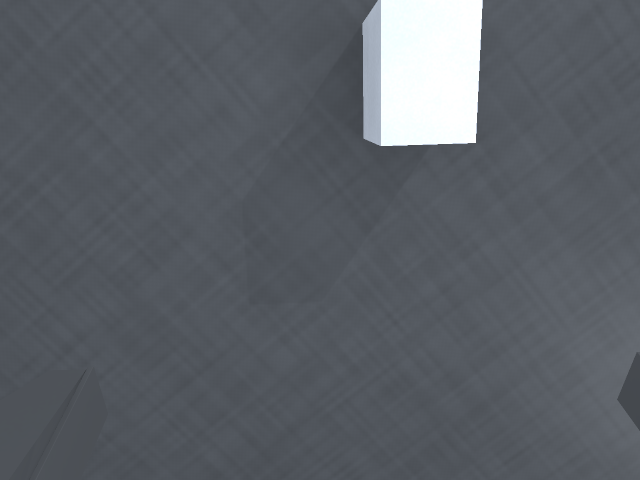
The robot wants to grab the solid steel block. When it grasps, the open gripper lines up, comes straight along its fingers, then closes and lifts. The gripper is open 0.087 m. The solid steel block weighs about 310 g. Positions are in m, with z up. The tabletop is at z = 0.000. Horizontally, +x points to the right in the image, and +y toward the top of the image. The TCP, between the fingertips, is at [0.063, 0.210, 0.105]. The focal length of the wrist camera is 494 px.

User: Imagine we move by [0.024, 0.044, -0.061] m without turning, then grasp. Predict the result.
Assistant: The fingers miss it, and close on air.

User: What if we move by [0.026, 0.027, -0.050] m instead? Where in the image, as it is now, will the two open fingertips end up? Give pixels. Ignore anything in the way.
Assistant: [273, 183] and [617, 178]

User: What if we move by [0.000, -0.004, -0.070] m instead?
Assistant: [194, 274] and [479, 268]
